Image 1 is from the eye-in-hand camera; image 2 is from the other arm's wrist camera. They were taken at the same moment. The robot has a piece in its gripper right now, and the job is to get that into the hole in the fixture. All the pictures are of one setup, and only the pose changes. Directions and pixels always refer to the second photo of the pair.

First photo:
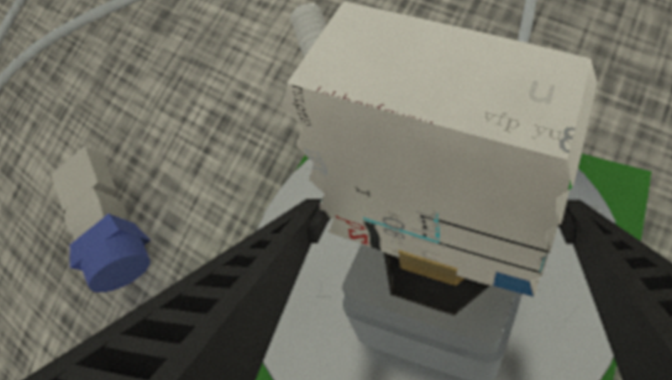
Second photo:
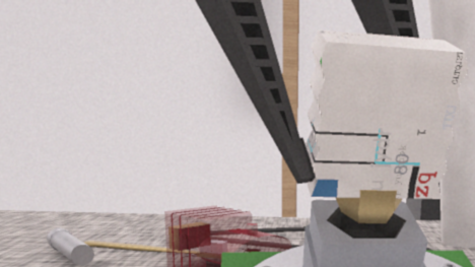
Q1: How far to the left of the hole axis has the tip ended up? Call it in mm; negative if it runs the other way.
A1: +0.2
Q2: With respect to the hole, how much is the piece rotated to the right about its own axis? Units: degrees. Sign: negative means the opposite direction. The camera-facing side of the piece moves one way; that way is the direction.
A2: 0
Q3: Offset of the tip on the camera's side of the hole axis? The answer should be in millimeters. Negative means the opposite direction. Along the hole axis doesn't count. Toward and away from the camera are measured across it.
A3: +1.3
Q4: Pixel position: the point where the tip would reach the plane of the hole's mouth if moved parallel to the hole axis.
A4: (366, 221)

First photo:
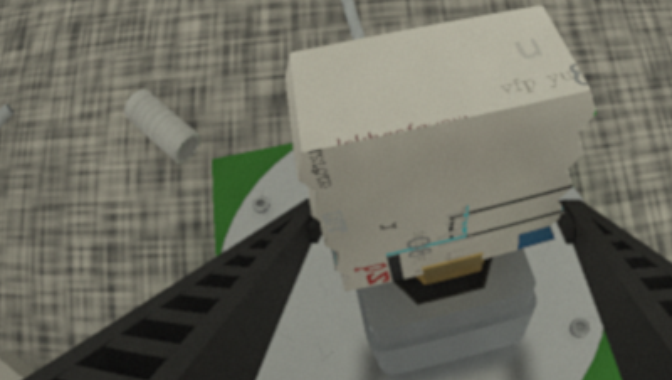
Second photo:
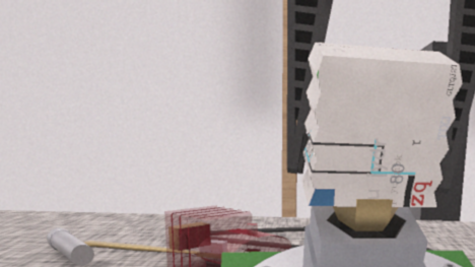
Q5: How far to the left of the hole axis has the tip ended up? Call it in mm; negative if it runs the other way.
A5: +1.1
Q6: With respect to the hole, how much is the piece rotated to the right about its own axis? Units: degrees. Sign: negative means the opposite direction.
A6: 0
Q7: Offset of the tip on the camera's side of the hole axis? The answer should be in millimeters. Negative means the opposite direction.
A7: 0.0
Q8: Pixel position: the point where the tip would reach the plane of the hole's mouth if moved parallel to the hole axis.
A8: (364, 220)
